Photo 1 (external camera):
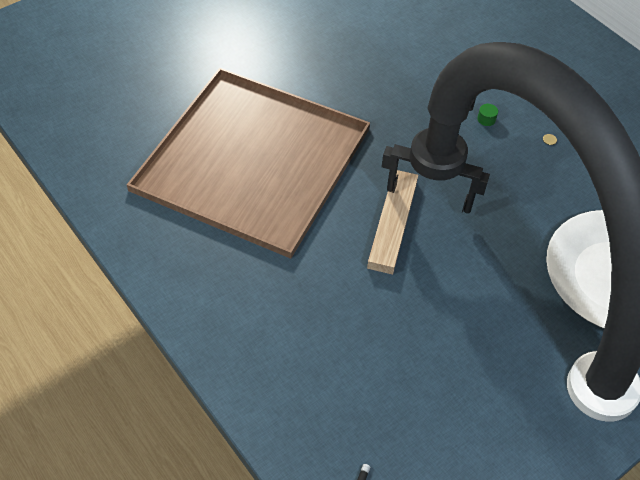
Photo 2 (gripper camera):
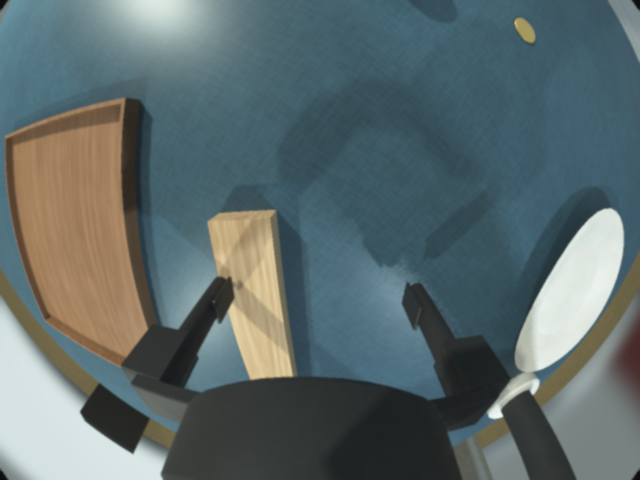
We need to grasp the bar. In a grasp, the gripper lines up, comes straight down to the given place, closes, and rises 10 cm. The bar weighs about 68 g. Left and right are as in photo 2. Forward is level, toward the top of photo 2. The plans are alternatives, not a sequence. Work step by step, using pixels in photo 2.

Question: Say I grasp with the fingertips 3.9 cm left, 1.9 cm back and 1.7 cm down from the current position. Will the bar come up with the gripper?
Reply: Open fingertips: (196, 293) and (336, 304)
Their height above the table: 0.5 cm
Way in: clear.
The fingers overlap it by 1.3 cm from their tips.
Width at the pads: 3.6 cm
Once gripped, the pads press on it head-on.
Weight: about 68 g
Center of mass: (263, 330), 2.4 cm horizontally from the middle of where it's gripped
The pads can hold that.
Answer: Yes

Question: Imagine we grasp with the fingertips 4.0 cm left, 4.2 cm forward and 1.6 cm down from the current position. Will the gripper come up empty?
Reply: Open fingertips: (177, 213) and (337, 216)
Their height above the table: 0.6 cm
Way in: clear.
The fingers overlap it by 1.2 cm from their tips.
Width at the pads: 3.6 cm
Once gripped, the pads press on it head-on.
Weight: about 68 g
Center of mass: (263, 330), 8.4 cm horizontally from the middle of where it's gripped
The pads can hold that.
Answer: No

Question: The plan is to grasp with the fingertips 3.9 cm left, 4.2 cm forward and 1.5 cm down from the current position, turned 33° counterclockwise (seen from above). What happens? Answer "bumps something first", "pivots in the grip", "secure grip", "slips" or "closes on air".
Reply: Open fingertips: (193, 253) and (326, 166)
Their height above the table: 0.7 cm
Way in: clear.
The fingers overlap it by 1.1 cm from their tips.
They meet a corner or a slope.
That's too steep for friction to hold.
Answer: slips

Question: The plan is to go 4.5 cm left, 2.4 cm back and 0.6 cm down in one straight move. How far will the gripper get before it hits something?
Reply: Path of the gripper's tip: (318, 292) to (250, 314)
Height above the table: 2.2 cm to 1.6 cm
Nothing is in the way.
Answer: All the way

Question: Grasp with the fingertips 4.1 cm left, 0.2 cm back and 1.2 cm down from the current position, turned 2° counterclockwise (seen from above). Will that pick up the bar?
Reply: Open fingertips: (186, 278) and (334, 284)
Their height above the table: 0.9 cm
Way in: clear.
The fingers overlap it by 0.9 cm from their tips.
Width at the pads: 3.6 cm
Once gripped, the pads press on it head-on.
Weight: about 68 g
Center of mass: (263, 330), 4.2 cm horizontally from the middle of where it's gripped
The pads can hold that.
Answer: Yes.

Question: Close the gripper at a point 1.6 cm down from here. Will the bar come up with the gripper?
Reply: Open fingertips: (241, 274) and (396, 279)
Their height above the table: 0.6 cm
Way in: a finger hits the bar at (234, 293).
Answer: No.

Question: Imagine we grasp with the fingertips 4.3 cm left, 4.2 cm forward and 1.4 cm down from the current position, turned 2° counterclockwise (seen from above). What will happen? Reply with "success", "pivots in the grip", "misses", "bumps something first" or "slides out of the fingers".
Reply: Open fingertips: (171, 216) and (331, 213)
Their height above the table: 0.8 cm
Way in: clear.
The fingers overlap it by 1.0 cm from their tips.
Width at the pads: 3.6 cm
Once gripped, the pads press on it head-on.
Weight: about 68 g
Center of mass: (263, 330), 8.4 cm horizontally from the middle of where it's gripped
The pads can hold that.
Answer: success

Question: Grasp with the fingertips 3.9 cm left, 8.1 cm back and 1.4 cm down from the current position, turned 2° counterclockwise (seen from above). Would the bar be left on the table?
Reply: Open fingertips: (214, 356) and (333, 364)
Their height above the table: 0.8 cm
Way in: clear.
The fingers overlap it by 1.0 cm from their tips.
Width at the pads: 3.6 cm
Once gripped, the pads press on it head-on.
Weight: about 68 g
Center of mass: (263, 330), 3.7 cm horizontally from the middle of where it's gripped
The pads can hold that.
Answer: No.
